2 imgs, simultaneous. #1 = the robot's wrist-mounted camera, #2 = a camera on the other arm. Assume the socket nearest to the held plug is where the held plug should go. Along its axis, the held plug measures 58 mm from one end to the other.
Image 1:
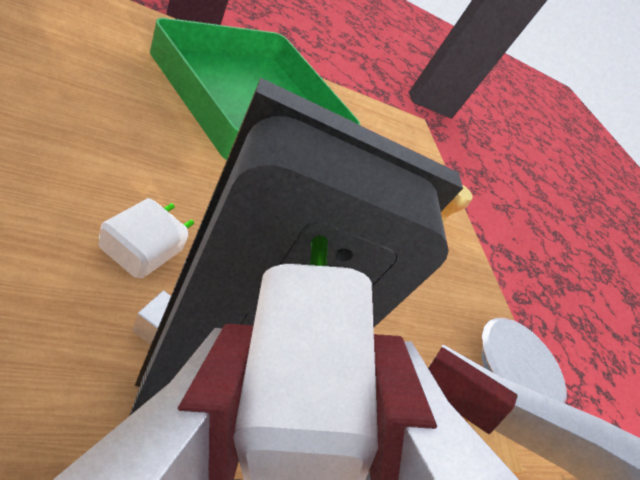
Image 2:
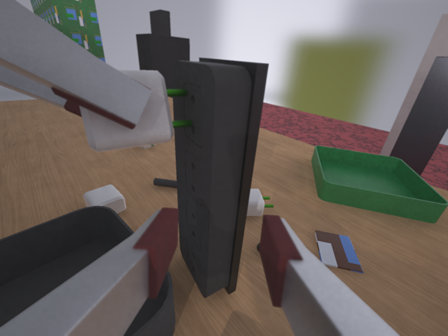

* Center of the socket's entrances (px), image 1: (328, 273)
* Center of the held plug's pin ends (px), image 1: (318, 262)
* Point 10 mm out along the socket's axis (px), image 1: (327, 300)
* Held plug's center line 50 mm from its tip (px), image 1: (305, 440)
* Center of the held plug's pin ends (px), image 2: (188, 107)
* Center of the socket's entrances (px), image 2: (192, 115)
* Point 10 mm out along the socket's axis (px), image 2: (177, 116)
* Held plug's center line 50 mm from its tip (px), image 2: (100, 113)
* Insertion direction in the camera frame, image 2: [0.85, -0.20, 0.49]
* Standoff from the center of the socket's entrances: 0.4 mm
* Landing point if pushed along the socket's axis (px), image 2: (189, 107)
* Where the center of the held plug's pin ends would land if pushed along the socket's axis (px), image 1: (318, 261)
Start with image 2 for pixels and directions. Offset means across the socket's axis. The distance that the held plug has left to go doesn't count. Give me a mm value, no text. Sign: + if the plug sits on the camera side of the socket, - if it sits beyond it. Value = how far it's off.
-4.1
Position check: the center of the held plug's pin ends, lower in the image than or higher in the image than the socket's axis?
Higher
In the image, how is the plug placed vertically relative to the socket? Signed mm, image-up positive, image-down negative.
+4.6 mm
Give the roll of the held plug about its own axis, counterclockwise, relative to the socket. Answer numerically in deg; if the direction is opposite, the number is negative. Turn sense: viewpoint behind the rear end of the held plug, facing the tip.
23.4
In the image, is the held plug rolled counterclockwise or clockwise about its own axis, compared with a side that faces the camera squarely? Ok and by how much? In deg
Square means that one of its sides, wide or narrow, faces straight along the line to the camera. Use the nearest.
Counterclockwise, 10.1 degrees
